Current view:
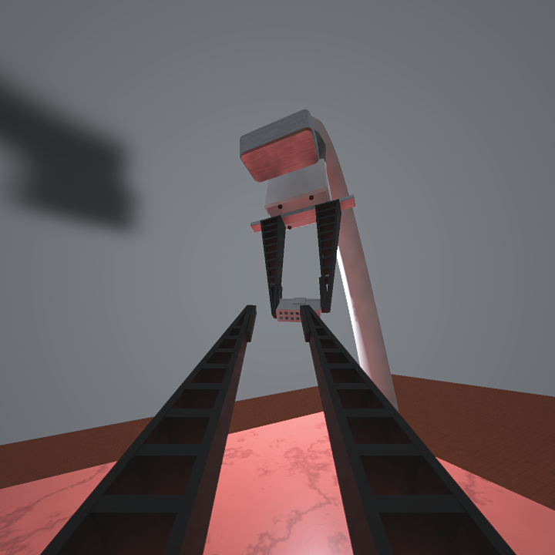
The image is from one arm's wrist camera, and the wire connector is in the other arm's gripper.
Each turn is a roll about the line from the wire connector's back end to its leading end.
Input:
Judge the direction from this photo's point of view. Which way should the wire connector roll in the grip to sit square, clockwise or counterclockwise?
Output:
counterclockwise
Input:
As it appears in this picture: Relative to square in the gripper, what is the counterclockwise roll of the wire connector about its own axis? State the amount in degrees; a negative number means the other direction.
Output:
-8.6
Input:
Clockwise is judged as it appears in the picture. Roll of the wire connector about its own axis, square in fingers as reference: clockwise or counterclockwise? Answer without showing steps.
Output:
clockwise
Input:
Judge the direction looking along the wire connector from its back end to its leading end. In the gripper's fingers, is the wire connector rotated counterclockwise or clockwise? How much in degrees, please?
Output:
counterclockwise, 8.6°
